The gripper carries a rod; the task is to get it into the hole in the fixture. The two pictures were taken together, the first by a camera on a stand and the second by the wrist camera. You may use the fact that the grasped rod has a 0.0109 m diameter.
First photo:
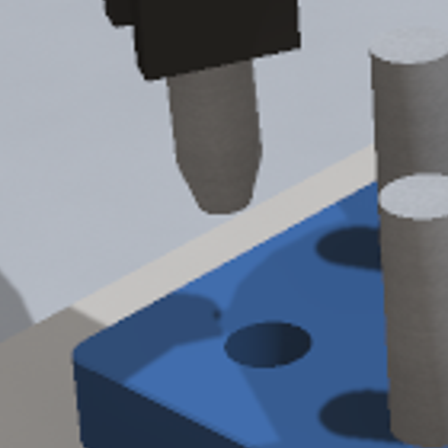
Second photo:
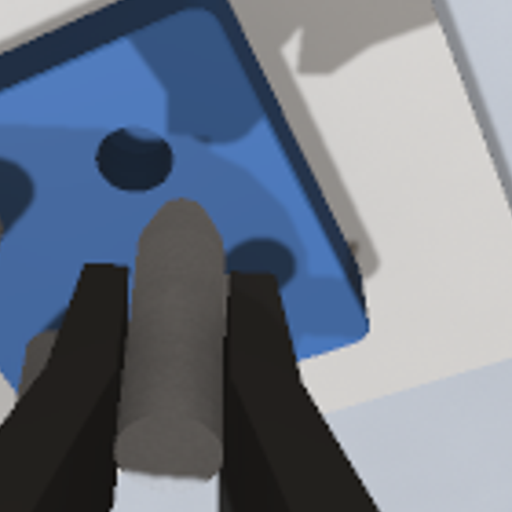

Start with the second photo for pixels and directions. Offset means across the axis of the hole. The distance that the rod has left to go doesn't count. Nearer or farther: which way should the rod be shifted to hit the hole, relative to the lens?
Farther
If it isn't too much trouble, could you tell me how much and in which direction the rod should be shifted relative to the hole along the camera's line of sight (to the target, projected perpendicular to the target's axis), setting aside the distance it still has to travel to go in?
3 mm away from the camera
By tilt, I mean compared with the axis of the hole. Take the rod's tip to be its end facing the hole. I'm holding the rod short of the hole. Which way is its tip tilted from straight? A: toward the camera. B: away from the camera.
B
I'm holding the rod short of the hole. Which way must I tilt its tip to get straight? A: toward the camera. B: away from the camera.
A
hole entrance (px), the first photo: x=268, y=344
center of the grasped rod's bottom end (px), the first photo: x=224, y=201
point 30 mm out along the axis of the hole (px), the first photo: x=253, y=136
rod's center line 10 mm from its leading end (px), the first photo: x=216, y=132
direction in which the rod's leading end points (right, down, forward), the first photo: [0.05, 0.88, 0.46]
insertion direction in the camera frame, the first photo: [0.02, 0.90, 0.44]
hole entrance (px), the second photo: x=134, y=160
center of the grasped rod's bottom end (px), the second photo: x=182, y=220
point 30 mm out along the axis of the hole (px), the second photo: x=120, y=291
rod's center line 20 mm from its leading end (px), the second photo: x=176, y=316
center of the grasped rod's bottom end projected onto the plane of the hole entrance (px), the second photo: x=185, y=147
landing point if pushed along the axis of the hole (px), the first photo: x=233, y=321
